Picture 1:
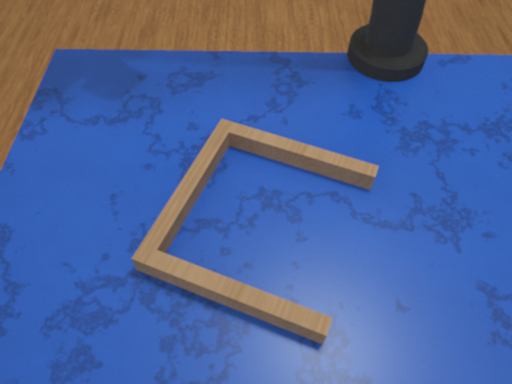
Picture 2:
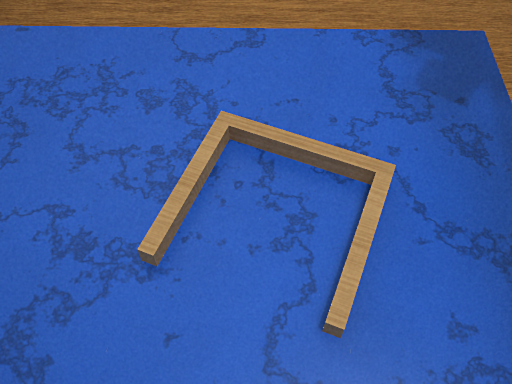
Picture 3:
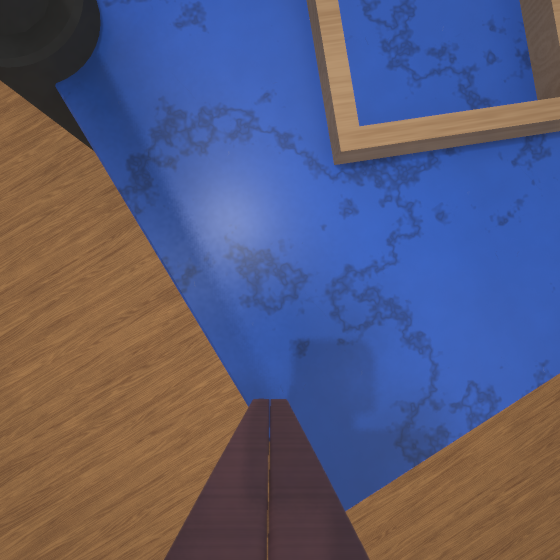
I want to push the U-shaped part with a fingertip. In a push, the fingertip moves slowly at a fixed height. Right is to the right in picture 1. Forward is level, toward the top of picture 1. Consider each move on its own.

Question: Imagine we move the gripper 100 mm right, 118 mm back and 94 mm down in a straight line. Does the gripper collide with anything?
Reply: Yes.

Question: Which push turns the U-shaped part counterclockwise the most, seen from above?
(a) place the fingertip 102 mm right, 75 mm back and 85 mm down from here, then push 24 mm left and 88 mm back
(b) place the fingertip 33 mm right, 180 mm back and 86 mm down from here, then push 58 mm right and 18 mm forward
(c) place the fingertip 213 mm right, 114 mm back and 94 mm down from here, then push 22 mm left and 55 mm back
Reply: (a)

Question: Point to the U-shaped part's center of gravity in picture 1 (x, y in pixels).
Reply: (241, 206)
